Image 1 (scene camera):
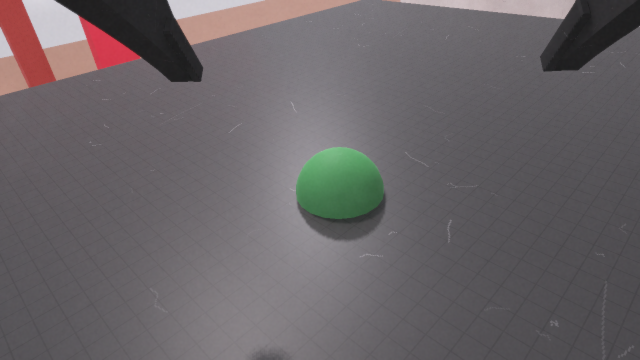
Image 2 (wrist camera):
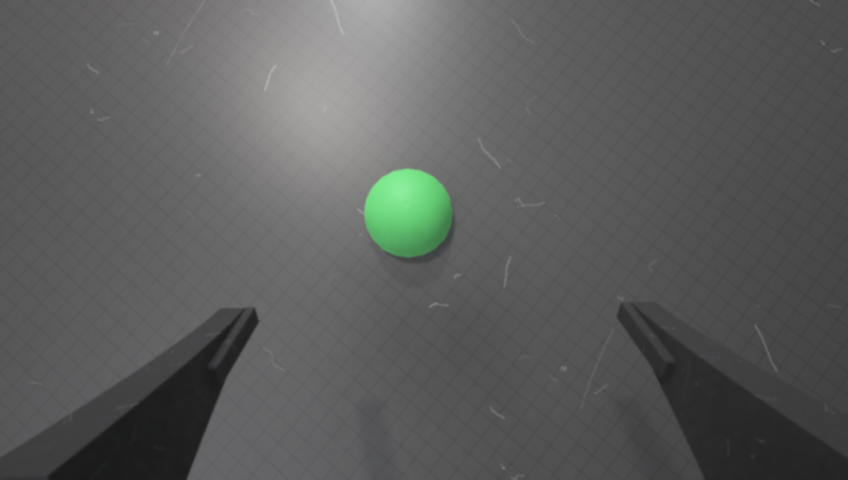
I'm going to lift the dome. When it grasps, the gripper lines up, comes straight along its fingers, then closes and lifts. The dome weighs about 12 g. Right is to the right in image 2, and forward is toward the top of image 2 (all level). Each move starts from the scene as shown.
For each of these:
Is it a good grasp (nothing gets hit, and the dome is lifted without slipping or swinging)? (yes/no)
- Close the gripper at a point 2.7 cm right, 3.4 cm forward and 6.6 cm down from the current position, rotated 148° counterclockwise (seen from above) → no
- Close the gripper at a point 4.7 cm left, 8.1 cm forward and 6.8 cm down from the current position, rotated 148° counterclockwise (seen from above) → no
